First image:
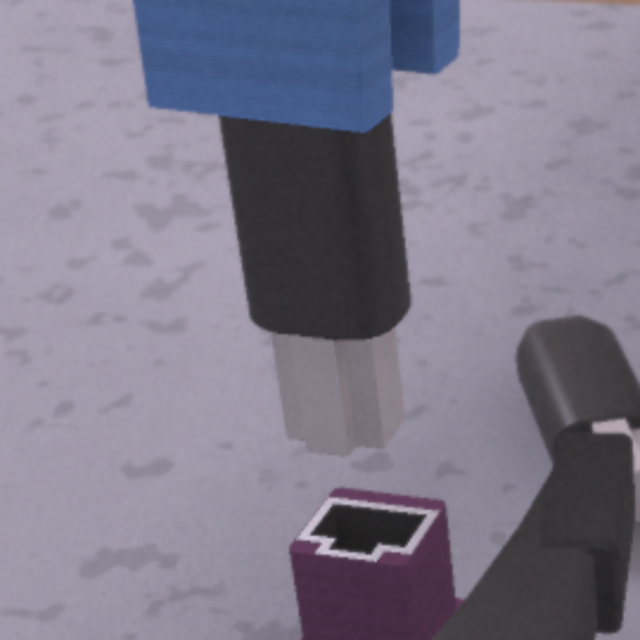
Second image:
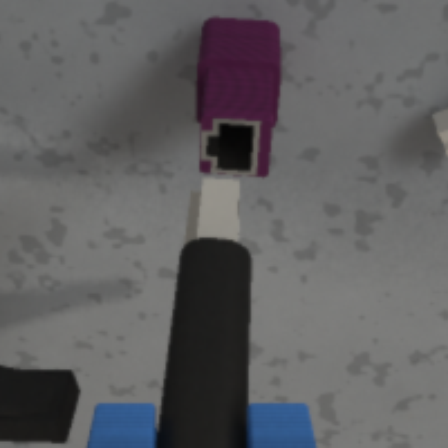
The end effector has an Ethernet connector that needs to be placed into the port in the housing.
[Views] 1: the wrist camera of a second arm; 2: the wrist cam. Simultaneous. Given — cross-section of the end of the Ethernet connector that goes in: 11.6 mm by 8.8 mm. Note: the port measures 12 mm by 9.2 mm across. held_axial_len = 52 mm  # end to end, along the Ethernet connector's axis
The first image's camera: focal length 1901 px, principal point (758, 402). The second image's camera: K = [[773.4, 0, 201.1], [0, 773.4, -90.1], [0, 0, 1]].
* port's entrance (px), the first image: (368, 525)
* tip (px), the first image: (346, 430)
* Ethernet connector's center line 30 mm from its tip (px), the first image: (315, 187)
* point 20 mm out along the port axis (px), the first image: (350, 378)
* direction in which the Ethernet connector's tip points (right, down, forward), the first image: [0.00, 0.86, 0.51]
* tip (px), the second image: (221, 201)
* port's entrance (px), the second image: (235, 147)
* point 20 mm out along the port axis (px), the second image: (231, 228)
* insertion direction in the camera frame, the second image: [0.07, -0.43, 0.90]
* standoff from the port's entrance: 14.4 mm
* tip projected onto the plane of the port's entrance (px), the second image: (224, 146)
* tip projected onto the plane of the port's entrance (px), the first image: (360, 535)

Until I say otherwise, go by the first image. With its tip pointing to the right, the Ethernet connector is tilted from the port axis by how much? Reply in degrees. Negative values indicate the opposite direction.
0.0

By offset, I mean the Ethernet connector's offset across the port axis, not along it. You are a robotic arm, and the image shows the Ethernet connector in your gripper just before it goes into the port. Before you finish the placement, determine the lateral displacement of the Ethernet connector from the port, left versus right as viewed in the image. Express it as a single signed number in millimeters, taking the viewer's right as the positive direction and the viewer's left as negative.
-1.1 mm

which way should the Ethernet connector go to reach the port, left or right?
right

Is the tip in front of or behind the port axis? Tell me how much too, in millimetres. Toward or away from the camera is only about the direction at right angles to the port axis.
in front, 1.8 mm
